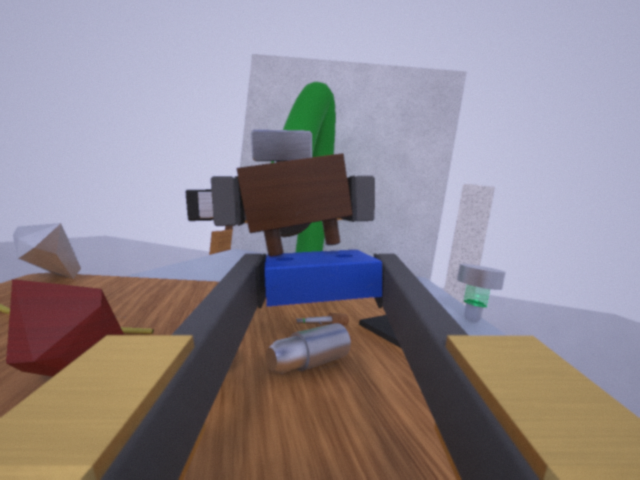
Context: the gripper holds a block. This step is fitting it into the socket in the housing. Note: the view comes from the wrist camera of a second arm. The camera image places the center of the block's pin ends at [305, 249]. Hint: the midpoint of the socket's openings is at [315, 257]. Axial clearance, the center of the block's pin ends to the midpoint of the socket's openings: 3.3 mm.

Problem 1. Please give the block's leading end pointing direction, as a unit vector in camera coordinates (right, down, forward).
[0.16, 0.98, 0.15]
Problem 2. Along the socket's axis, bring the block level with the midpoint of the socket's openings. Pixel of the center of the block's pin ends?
[305, 256]
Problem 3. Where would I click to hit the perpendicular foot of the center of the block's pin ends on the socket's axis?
[314, 250]
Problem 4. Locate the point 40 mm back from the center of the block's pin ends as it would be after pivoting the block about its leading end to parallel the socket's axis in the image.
[302, 165]
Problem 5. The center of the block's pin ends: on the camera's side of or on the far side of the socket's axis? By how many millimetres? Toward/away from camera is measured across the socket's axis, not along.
Can't tell exactly from this view: probably between 1.0 mm to the camera's side and 10.0 mm to the far side. I'd look again from closer, or from another side.
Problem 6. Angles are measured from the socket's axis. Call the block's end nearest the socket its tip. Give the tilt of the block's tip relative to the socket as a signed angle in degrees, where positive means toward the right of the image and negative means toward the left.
+7.8°
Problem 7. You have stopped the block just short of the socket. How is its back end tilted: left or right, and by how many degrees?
Left, 7.8°
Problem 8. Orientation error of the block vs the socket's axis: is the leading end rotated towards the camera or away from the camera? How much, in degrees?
away, 1.4 deg
